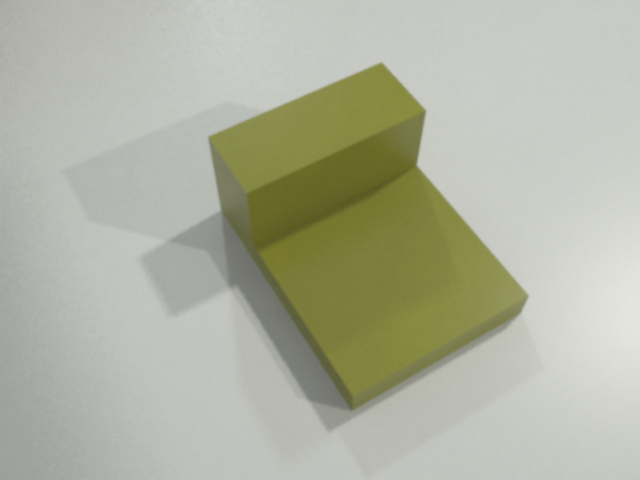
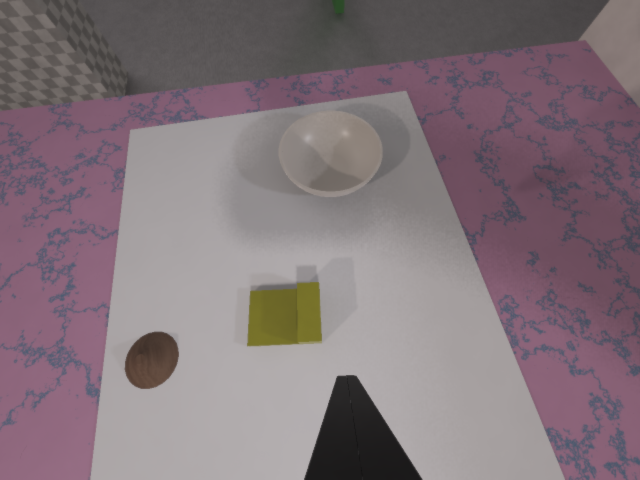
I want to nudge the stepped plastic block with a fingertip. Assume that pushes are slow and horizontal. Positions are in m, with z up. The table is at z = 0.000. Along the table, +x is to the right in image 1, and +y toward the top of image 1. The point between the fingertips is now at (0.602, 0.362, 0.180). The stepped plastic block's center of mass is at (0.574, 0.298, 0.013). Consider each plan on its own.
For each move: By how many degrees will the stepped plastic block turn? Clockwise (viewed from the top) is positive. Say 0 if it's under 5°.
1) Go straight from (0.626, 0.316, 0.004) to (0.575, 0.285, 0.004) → 23
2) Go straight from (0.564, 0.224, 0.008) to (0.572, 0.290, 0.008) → -15
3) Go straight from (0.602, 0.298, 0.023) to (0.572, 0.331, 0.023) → -39
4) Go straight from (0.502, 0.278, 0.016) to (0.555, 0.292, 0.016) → 0
